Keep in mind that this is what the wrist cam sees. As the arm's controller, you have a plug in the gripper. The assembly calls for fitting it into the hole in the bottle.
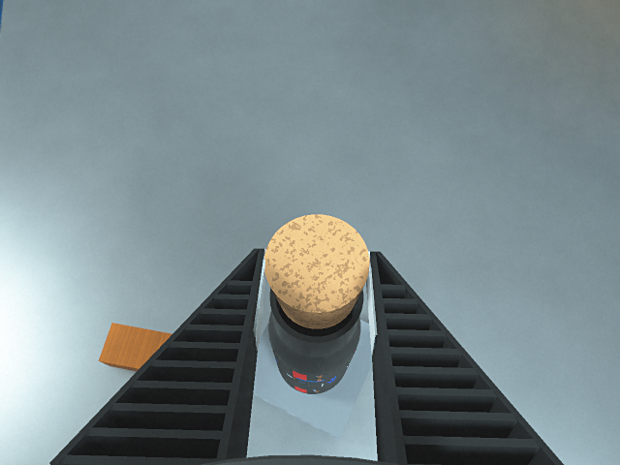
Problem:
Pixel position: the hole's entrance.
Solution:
[316, 295]

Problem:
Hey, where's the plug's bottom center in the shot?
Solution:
[317, 289]

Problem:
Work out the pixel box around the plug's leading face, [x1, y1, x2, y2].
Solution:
[277, 253, 356, 328]

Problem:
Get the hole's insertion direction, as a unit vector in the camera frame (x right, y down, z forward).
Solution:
[-0.02, 0.42, 0.91]

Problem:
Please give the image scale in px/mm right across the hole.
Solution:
2.9

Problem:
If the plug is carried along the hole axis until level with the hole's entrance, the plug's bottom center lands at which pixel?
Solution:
[316, 299]

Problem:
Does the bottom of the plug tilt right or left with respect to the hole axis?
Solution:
Right

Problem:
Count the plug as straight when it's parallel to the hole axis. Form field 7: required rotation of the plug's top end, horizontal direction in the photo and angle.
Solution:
Right, 2°

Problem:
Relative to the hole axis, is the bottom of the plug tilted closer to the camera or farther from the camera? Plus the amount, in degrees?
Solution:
1° closer

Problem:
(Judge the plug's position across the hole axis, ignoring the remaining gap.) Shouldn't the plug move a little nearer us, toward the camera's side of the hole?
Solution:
No

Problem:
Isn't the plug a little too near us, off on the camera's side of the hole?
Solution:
Yes
